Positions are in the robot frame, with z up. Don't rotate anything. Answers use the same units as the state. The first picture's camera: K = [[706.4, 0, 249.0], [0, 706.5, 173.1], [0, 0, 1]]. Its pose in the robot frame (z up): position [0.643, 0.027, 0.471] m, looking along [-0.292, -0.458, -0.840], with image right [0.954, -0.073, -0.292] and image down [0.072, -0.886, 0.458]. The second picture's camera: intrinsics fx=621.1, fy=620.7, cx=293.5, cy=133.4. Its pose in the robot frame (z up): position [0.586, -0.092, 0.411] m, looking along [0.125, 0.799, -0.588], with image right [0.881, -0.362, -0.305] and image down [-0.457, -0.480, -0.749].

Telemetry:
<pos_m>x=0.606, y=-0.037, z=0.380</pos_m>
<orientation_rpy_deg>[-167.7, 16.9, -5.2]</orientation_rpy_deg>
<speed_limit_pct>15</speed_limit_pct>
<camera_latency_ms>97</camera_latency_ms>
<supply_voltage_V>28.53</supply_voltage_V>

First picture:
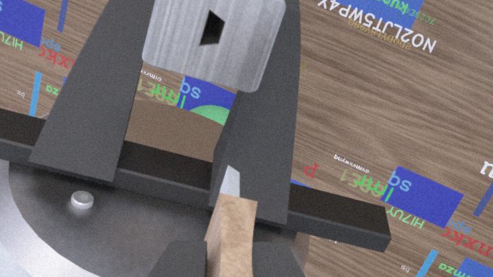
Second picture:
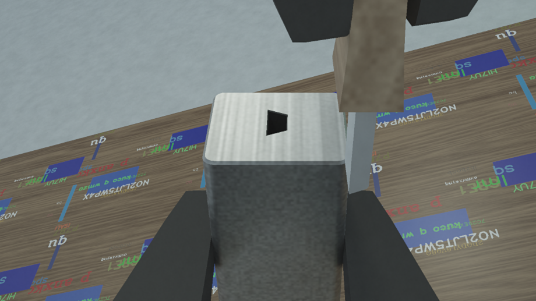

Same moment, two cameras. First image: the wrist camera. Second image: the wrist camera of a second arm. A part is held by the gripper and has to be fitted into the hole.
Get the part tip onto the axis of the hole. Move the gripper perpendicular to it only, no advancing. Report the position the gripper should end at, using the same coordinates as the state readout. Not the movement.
x=0.606, y=-0.011, z=0.383

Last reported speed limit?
15%

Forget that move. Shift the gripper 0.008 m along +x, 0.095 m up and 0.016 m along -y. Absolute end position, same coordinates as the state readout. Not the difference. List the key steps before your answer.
Now at x=0.606, y=-0.037, z=0.380
Move by x=0.008, y=-0.016, z=0.095
x: 0.606 + 0.008 = 0.614
y: -0.037 - 0.016 = -0.053
z: 0.380 + 0.095 = 0.475
=> x=0.614, y=-0.053, z=0.475
